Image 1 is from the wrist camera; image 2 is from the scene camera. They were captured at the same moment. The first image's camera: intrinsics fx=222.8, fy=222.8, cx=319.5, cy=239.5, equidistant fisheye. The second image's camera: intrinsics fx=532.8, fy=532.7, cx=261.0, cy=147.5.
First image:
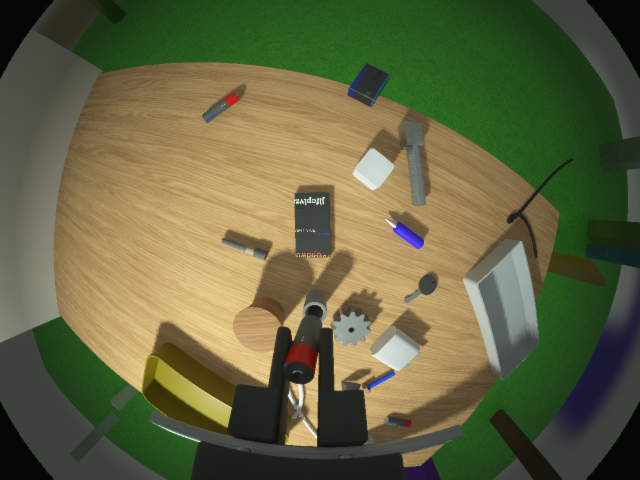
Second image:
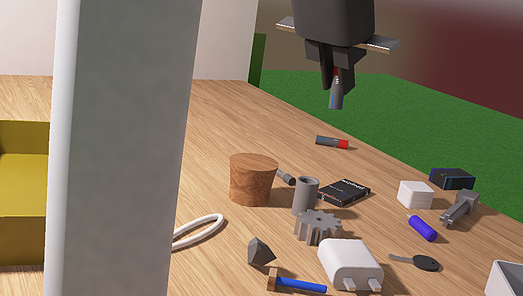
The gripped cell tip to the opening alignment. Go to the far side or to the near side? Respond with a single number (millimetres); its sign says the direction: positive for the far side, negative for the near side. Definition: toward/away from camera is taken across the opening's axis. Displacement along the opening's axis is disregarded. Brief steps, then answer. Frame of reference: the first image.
The first image: leading end at [311, 324], opening at [314, 313]
The second image: leading end at [335, 108], opening at [308, 180]
Let g be the gap along the axis, d the offset away from the first image's camera, and s the offset to the right in the first image
s ≈ -1.7 mm
In the first image it looks 7.8 mm out along the axis: 0.41 g + 0.91 d + 0.01 s = 7.8
In the second image it looks 79.4 mm out along the axis: 0.93 g - 0.28 d - 0.22 s = 79.4
Solving: g = 77.1 mm, d = -26.1 mm
Answer: 26.1
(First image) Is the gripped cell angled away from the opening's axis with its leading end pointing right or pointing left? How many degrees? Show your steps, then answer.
Leading end at [311, 324]
50 mm back along its center line: [298, 373]
If it were straight, that would be at [305, 373]
The difference has a component of 7.6 px left
At about 2.29 px/mm, that's 7.6 / 2.29 = 3.3 mm
Its back end leans asin(3.3 / 50) = 4° that way, so its leading end points right
Answer: Right, 4°
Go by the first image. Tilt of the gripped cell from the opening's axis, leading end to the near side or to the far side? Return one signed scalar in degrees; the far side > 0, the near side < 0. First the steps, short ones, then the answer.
Leading end at [311, 324]
50 mm back along its center line: [298, 373]
If it were straight, that would be at [305, 373]
The difference has a component of 0.6 px to the far side
At about 1.65 px/mm, that's 0.6 / 1.65 = 0.4 mm
Its back end leans asin(0.4 / 50) = 0° that way
Answer: 0
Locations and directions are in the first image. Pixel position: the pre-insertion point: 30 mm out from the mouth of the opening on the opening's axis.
[313, 326]
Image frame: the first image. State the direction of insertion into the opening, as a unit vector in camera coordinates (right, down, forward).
[0.01, -0.09, 1.00]
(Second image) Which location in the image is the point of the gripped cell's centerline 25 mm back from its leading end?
[338, 85]
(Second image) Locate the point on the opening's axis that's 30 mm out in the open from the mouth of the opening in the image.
[313, 153]
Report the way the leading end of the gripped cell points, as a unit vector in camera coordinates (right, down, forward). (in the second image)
[-0.09, 0.96, 0.28]
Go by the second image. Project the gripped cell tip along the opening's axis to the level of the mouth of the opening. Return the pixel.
[322, 175]
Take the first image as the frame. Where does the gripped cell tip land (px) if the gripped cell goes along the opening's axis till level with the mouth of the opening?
[315, 289]
